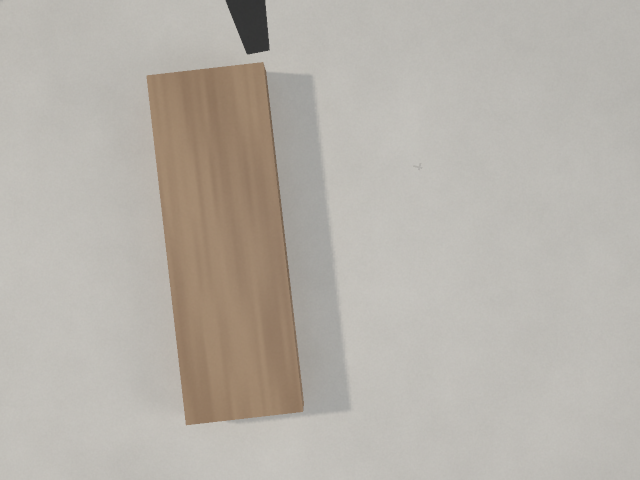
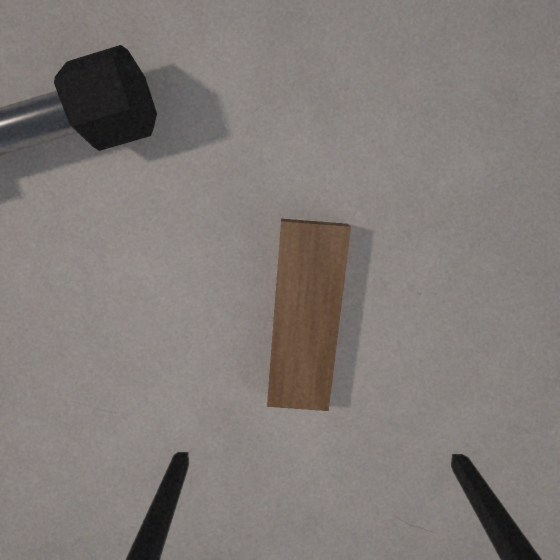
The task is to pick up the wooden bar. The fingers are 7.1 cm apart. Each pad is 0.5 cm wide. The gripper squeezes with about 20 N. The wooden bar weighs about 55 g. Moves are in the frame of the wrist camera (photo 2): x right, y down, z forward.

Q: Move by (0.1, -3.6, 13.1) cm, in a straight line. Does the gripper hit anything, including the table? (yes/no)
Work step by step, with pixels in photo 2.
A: Path of the gripper's tip: (319, 458) to (300, 301)
Height above the table: 18.2 cm to 4.6 cm
Nothing is in the way.
Answer: no

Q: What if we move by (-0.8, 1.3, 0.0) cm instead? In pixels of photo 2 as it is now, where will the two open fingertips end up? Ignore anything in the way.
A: (159, 506) and (422, 509)

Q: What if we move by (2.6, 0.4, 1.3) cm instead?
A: (282, 452) and (517, 454)

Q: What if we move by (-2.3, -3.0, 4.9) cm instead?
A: (158, 326) and (340, 327)

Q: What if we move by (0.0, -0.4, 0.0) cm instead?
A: (188, 443) and (451, 445)
